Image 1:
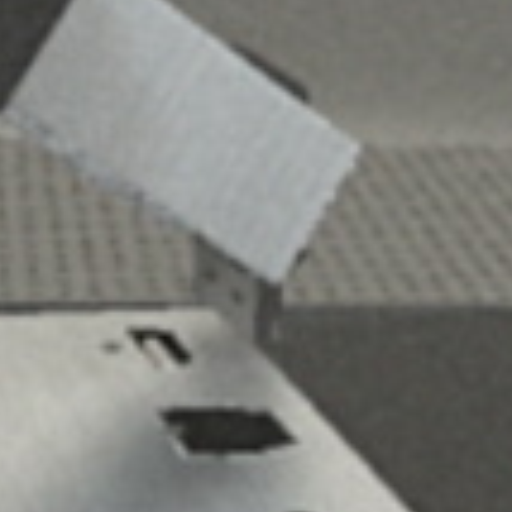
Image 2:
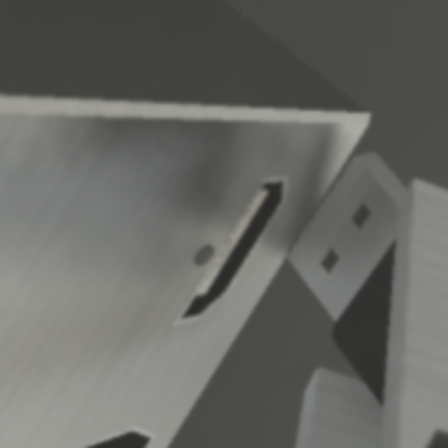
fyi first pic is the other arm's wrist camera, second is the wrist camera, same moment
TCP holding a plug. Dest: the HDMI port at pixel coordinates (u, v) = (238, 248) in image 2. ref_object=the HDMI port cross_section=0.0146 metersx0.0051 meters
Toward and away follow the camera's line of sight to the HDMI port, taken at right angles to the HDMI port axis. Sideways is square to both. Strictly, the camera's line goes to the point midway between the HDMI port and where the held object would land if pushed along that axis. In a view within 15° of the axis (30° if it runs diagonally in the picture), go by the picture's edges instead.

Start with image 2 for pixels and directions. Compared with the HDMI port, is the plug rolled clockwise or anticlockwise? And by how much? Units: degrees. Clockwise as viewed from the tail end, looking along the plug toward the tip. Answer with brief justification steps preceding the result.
Across its tip, its midline runs from (301, 250) to (369, 150)
Matched to the HDMI port, that would run from (290, 253) to (380, 149)
So it's rolled about 14° anticlockwise
Answer: 14° anticlockwise

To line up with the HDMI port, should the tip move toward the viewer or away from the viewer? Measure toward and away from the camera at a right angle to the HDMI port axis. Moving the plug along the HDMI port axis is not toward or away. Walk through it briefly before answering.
Image 2: tip at (335, 201), HDMI port at (238, 248)
Image 1: tip at (240, 317), HDMI port at (161, 346)
Let g be the gap along the axis, d the offset away from image 2's camera, and s the offset downward in image 2
s ≈ -8.9 mm
In image 2 it looks 4.0 mm out along the axis: 0.91 g + 0.4 d + 0.02 s = 4.0
In image 1 it looks 8.6 mm across the axis (right is positive): 0.99 d - 0.14 s = 8.6
Solving: g = 1.3 mm, d = 7.4 mm
Answer: toward

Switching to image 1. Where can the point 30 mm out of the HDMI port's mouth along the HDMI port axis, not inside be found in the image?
(169, 68)

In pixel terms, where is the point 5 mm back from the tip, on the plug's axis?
(241, 275)

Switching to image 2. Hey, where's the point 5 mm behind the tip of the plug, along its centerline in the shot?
(365, 239)

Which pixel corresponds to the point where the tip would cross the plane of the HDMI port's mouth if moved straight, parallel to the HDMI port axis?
(325, 193)

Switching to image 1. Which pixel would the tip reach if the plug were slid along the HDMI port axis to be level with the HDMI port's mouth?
(240, 328)
